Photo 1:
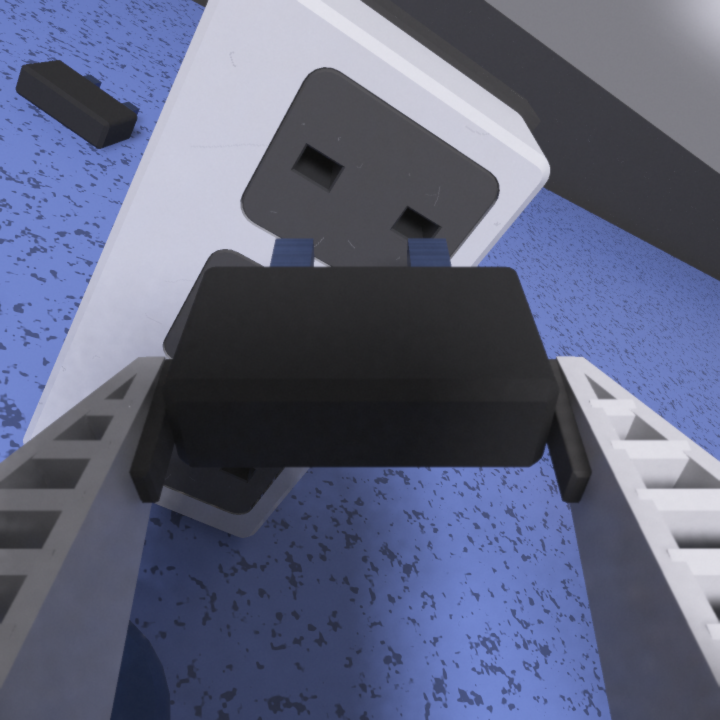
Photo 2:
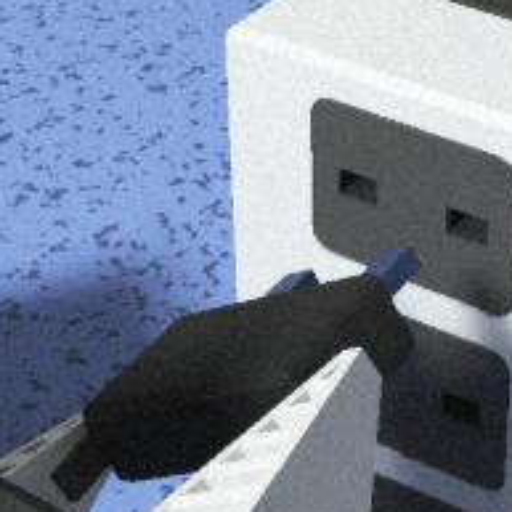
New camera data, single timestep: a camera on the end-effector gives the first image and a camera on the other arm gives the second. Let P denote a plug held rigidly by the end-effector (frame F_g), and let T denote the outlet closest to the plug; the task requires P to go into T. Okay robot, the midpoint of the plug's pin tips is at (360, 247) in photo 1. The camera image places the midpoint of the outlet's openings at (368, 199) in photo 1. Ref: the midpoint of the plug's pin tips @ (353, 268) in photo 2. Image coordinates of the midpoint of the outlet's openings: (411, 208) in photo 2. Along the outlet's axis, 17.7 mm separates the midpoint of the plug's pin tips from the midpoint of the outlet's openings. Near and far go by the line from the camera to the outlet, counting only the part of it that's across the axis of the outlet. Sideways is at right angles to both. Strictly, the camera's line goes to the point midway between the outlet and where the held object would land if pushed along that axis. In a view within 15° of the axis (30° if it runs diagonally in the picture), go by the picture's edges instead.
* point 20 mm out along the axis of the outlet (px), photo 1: (365, 246)
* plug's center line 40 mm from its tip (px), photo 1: (360, 409)
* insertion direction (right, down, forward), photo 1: [0.03, -0.59, 0.80]
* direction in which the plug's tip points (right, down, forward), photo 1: [0.00, -0.62, 0.78]
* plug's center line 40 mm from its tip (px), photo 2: (211, 417)
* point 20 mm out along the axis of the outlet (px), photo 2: (345, 268)
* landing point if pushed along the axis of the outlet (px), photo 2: (411, 215)
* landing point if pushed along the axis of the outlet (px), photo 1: (363, 205)
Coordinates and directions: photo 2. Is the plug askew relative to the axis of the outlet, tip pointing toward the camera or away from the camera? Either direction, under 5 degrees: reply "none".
none
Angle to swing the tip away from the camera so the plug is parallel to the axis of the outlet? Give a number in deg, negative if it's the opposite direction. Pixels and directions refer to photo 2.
-1
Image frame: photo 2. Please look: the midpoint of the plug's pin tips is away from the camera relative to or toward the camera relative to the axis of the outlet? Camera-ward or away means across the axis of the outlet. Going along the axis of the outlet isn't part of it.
away
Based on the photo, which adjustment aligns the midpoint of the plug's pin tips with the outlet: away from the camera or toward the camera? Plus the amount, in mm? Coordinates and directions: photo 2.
toward, 1 mm
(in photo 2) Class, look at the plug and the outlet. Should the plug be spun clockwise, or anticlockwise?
clockwise
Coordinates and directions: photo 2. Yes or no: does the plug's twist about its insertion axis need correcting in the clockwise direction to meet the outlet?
Yes
